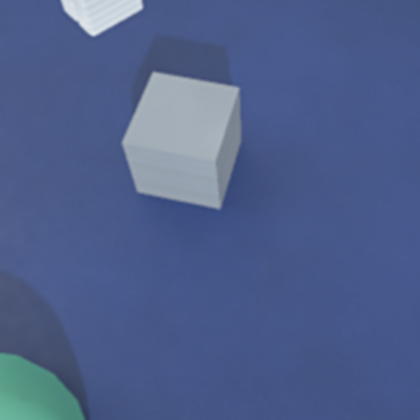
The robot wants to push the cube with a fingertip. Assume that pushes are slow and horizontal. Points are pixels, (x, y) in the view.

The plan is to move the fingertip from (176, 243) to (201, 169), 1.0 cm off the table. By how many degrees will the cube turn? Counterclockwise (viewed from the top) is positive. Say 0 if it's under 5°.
21
